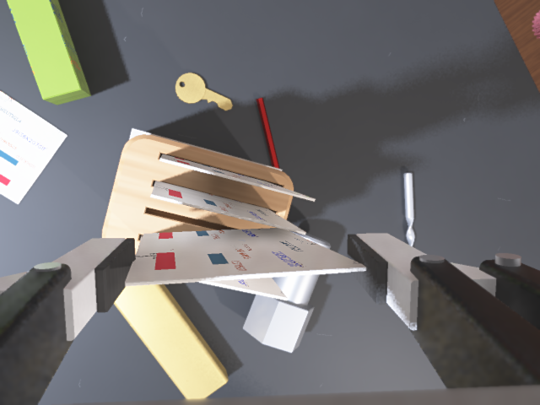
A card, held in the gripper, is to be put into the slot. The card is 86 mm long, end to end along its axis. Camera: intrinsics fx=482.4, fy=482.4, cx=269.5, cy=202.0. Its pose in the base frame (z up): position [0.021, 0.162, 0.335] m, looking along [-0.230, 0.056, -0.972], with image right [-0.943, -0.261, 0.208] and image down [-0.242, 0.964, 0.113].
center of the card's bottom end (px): [214, 231]
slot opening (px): [209, 225]
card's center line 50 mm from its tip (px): [231, 251]
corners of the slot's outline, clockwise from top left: [146, 207], [269, 236], [268, 242], [144, 213]
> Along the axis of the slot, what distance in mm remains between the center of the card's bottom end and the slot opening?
Can't tell exactly when looking along the axis: probably 11 to 34 mm. A look from the side would settle it.
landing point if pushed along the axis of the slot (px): [209, 222]
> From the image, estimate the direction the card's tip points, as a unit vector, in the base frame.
[-0.01, 0.06, -1.00]
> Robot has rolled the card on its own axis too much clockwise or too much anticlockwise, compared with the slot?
anticlockwise
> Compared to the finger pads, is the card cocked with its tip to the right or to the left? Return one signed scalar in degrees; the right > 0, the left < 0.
-8
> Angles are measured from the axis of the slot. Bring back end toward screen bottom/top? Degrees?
Toward screen bottom, 3°
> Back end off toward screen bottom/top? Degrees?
Toward screen top, 3°
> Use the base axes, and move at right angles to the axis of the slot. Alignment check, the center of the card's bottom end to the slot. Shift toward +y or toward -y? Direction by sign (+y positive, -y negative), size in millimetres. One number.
1.4
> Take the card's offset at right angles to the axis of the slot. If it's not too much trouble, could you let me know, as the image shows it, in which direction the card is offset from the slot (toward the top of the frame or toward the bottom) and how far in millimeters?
Toward the top of the frame, 1.4 mm
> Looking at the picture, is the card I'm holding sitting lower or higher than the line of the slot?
higher
